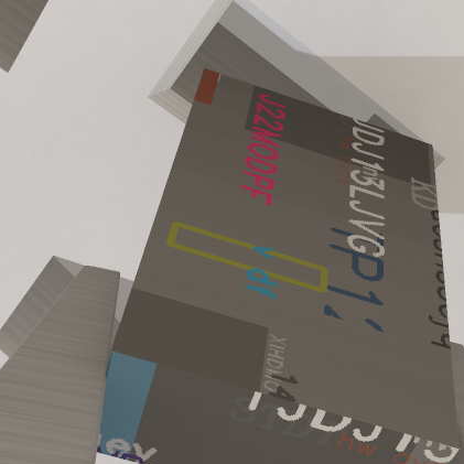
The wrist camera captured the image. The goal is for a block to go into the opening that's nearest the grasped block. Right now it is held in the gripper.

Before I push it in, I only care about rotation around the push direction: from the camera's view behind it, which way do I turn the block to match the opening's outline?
Clockwise
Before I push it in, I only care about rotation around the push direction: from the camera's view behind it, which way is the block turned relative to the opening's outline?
Counterclockwise
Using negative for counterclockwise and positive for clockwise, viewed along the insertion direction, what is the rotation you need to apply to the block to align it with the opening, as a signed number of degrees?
+20°
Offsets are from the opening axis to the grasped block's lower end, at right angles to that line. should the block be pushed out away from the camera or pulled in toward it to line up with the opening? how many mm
pulled in toward the camera, 1.1 mm
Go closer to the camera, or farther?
Closer.
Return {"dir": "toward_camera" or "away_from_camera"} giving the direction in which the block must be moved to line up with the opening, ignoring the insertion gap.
{"dir": "toward_camera"}
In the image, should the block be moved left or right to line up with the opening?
Left
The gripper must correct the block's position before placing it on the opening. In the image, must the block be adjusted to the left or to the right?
To the left
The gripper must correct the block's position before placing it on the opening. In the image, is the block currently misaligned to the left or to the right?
To the right
